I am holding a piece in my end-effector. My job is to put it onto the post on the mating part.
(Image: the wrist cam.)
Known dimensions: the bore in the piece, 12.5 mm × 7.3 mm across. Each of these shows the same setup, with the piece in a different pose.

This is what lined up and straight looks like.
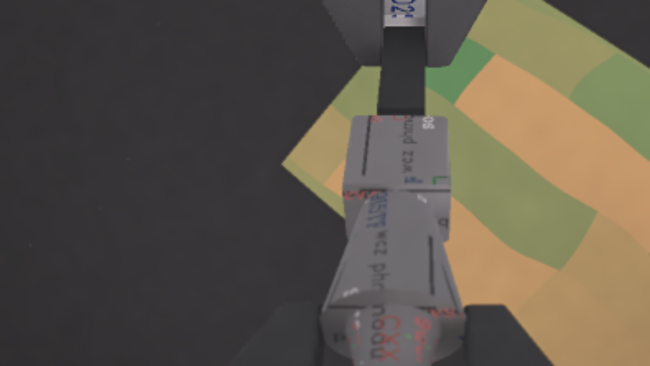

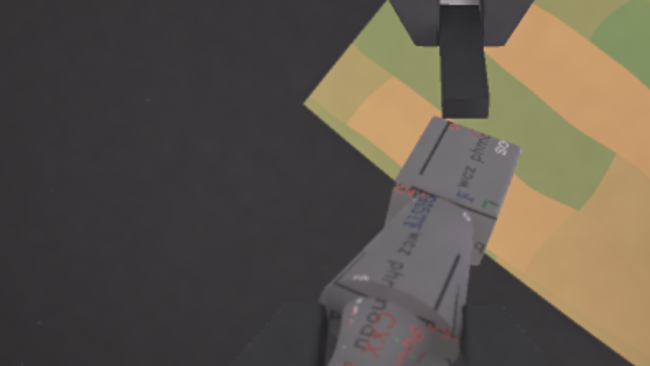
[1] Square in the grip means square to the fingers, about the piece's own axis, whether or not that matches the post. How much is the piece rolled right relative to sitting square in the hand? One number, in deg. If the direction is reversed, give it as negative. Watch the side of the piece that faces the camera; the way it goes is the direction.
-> 12
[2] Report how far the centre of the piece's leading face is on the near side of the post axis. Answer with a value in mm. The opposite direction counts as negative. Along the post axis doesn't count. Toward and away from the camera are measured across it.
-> -0.2
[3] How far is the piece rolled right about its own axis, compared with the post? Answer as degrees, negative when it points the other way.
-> 10
